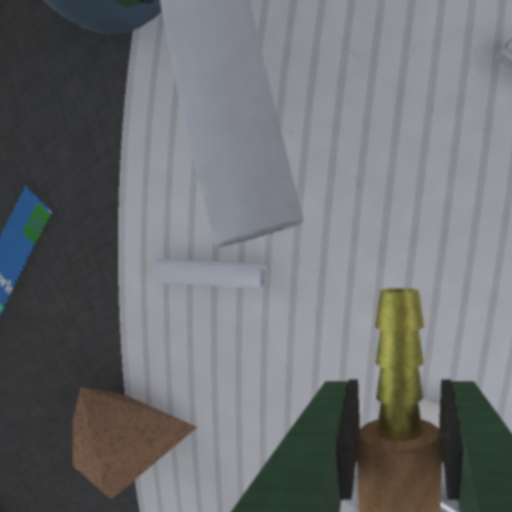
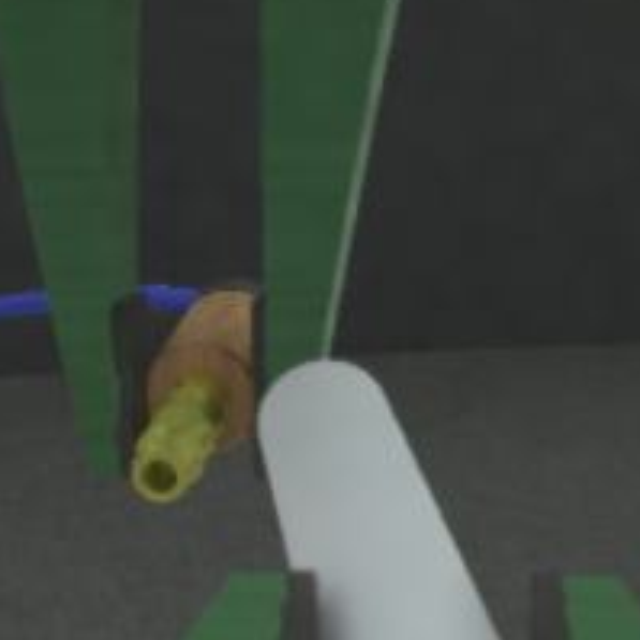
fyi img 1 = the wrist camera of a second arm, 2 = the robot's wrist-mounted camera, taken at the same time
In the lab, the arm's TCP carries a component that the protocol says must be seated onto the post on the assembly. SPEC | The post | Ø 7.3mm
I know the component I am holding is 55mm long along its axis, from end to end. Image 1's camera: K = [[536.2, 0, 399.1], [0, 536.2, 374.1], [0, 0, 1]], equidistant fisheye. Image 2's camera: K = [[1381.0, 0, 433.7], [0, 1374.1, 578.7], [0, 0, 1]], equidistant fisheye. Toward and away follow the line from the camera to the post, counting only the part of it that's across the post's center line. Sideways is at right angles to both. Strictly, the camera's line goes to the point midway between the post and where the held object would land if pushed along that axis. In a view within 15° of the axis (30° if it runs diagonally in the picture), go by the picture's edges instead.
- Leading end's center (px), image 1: x=260, y=234
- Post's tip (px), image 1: x=399, y=290
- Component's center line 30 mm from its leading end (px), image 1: x=210, y=26
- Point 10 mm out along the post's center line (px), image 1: x=399, y=221
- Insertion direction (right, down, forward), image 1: [0.00, 0.95, 0.31]
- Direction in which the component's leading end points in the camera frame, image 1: [0.24, 0.93, 0.26]
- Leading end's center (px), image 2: x=323, y=420
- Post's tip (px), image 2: x=159, y=476
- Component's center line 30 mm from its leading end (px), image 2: x=381, y=584
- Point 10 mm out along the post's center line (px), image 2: x=137, y=518
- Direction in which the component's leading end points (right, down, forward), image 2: [-0.21, -0.49, 0.85]
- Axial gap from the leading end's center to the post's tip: 9.1 mm
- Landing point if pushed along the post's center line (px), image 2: x=333, y=386
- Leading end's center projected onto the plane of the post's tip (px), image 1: x=263, y=304

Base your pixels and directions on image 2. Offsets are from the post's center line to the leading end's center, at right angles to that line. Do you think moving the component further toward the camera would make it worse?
Yes
